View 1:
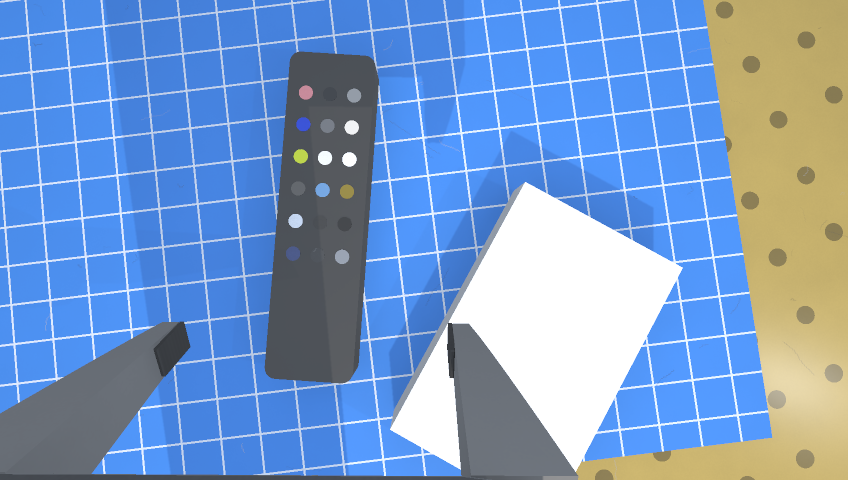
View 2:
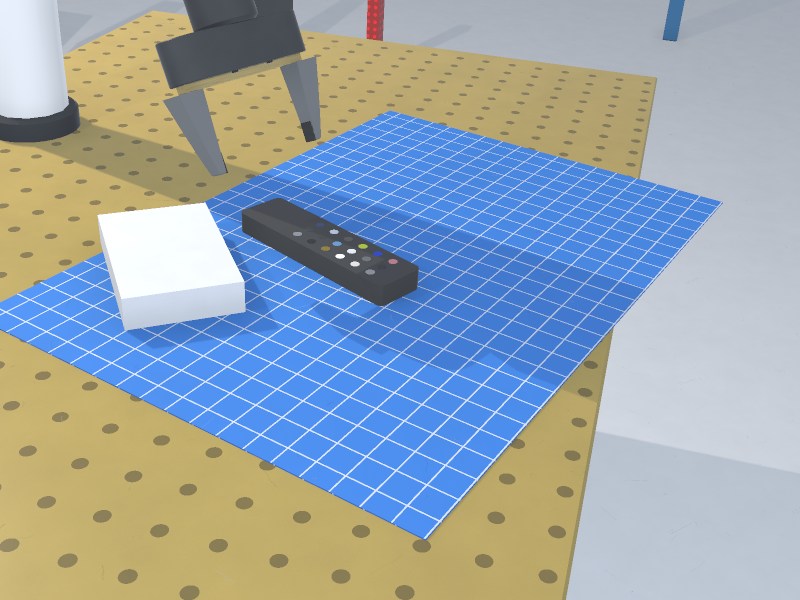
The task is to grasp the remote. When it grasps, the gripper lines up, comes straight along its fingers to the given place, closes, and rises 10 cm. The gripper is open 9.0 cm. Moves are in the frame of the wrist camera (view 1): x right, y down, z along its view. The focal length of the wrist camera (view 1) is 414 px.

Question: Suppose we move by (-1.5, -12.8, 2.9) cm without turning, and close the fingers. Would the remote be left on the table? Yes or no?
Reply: Yes
